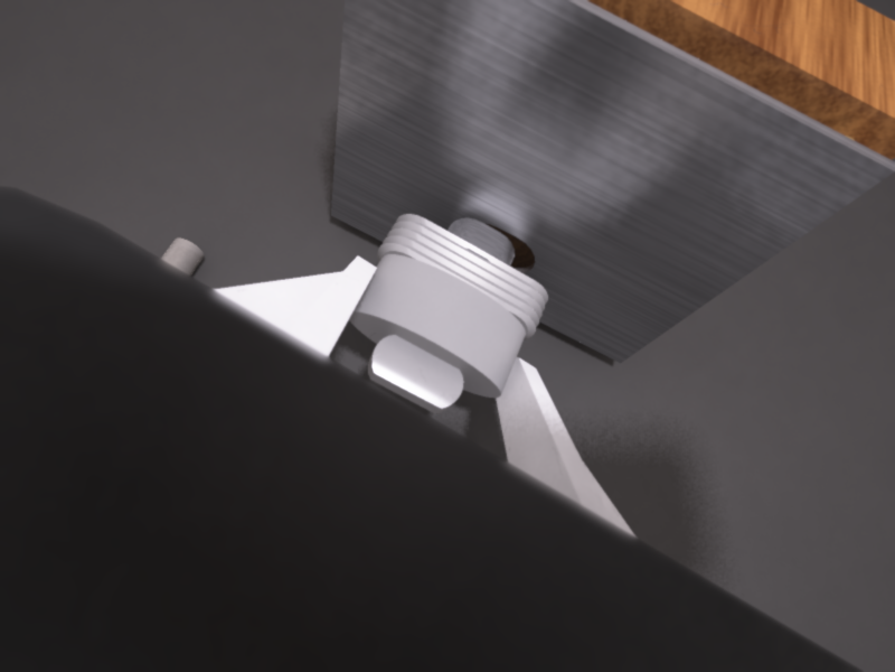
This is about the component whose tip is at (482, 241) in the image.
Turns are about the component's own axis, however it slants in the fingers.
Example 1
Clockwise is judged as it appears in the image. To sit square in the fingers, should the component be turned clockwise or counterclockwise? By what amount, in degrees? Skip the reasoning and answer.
clockwise, 7°
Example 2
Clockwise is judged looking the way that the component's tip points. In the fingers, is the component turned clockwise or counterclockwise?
counterclockwise
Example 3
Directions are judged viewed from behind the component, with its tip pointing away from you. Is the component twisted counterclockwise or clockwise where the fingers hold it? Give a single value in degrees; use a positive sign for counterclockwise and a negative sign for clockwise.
+7
